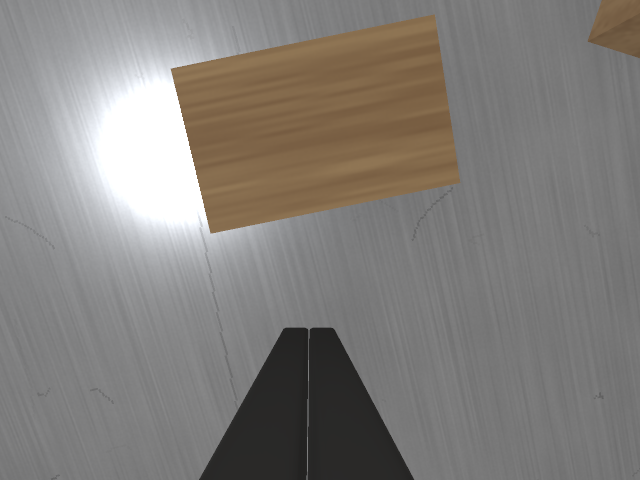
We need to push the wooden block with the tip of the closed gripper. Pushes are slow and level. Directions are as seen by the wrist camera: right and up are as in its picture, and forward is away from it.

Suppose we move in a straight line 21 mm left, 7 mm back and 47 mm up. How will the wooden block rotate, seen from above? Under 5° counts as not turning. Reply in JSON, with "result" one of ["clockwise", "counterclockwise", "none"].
{"result": "clockwise"}

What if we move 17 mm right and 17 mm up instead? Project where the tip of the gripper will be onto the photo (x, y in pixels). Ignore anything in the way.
(372, 280)
